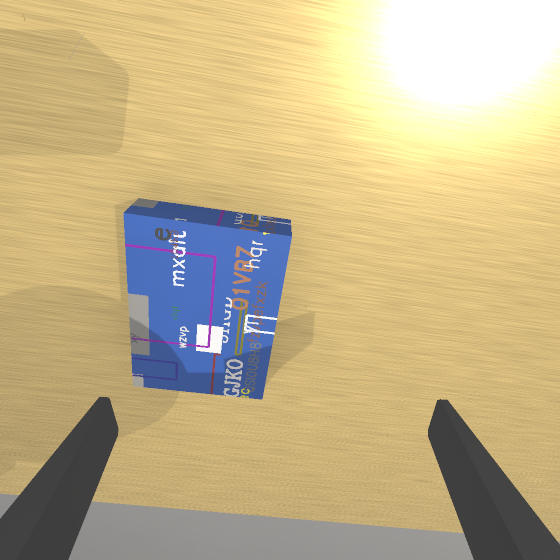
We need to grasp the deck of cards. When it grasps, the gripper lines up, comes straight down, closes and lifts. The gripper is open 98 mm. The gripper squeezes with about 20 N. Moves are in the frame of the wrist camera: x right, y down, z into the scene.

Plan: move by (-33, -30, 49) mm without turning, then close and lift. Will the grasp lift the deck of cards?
Yes

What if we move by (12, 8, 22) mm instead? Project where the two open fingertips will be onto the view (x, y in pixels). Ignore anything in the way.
(174, 413) and (442, 415)

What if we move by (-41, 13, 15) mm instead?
(13, 434) and (297, 436)

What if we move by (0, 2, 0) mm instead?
(114, 419) and (432, 421)

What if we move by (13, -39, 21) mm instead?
(175, 284) and (446, 287)

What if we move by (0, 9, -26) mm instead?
(66, 489) and (475, 490)

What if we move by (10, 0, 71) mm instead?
(197, 362) and (395, 364)

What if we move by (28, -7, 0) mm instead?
(206, 390) and (523, 392)

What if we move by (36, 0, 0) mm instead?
(232, 413) and (549, 415)
